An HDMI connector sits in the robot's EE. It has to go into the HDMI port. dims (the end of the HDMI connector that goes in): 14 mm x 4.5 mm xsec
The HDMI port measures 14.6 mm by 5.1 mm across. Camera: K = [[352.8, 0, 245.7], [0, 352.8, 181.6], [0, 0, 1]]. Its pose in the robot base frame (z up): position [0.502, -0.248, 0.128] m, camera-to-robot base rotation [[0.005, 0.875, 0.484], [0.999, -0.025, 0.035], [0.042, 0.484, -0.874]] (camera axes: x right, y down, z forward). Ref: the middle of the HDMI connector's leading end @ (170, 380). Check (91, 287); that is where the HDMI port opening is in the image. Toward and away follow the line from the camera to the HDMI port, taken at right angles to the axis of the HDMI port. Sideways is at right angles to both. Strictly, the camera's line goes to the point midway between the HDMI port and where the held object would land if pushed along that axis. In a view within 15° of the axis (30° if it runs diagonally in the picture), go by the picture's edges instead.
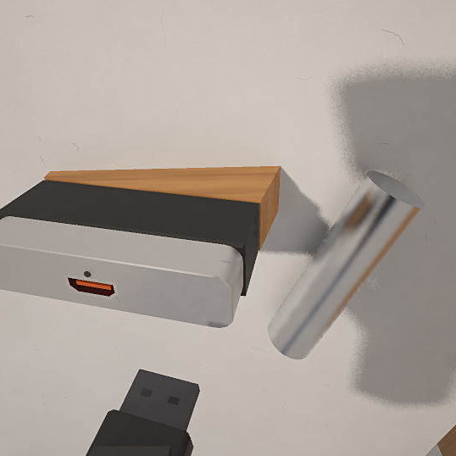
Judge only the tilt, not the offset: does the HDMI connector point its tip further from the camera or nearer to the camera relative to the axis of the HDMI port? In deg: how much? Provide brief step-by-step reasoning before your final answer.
Tip at (170, 380)
10 mm back along its center line: (149, 431)
If it were straight, that would be at (150, 429)
The difference has a component of 3.4 px further from the camera
At about 2.48 px/mm, that's 3.4 / 2.48 = 1.4 mm
Its back end leans asin(1.4 / 10) = 8° that way, so its tip points nearer to the camera
Final answer: nearer, 8 deg
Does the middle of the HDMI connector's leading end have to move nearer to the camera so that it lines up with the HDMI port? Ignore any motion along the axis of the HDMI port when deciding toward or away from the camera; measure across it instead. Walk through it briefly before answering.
Tip at (170, 380), HDMI port at (91, 287)
Gap along the axis ≈ 21.7 mm
Pushed straight in, it lands at (201, 304)
Its miss has a component of 38.3 px nearer to the camera
Scale that way ≈ 2.27 px/mm
Offset = 38.3 / 2.27 = 16.9 mm
Final answer: no
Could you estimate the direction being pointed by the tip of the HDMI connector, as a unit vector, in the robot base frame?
[-0.13, 0.29, -0.95]
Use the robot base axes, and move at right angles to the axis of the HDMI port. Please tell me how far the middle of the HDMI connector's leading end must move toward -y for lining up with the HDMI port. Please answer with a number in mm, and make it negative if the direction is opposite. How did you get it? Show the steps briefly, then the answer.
Move to the right ≈ -28.9 mm, along [0.49, 0.84, 0.22]
Move further from the camera ≈ 16.9 mm, along [0.87, -0.48, -0.12]
y: -28.9 × 0.84 + 16.9 × -0.48 = -32.4 mm
Final answer: +32.4
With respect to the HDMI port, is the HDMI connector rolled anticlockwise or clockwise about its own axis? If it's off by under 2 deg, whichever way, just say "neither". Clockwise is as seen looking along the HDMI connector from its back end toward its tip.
neither
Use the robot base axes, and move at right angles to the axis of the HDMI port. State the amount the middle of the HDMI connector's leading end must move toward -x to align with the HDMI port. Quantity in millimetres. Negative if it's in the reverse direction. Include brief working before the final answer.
Move to the right ≈ -28.9 mm, along [0.49, 0.84, 0.22]
Move further from the camera ≈ 16.9 mm, along [0.87, -0.48, -0.12]
x: -28.9 × 0.49 + 16.9 × 0.87 = 0.5 mm
Final answer: -0.5
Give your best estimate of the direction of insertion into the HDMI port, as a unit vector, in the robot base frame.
[0.00, 0.25, -0.97]
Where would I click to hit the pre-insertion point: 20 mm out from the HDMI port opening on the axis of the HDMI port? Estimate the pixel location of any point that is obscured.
(43, 347)
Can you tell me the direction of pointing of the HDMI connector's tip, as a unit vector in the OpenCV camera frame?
[0.25, -0.58, 0.77]
